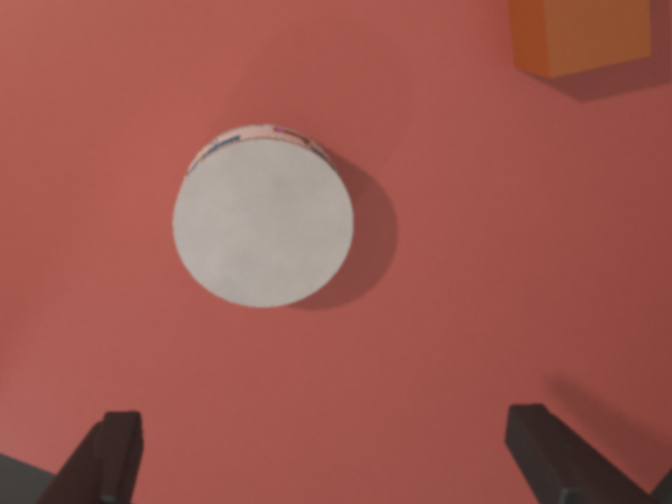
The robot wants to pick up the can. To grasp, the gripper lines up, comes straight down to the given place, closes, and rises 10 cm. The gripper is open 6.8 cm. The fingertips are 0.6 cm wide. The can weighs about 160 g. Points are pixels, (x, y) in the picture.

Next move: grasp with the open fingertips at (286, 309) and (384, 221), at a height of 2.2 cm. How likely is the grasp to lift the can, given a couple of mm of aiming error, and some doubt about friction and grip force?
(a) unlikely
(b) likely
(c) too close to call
a
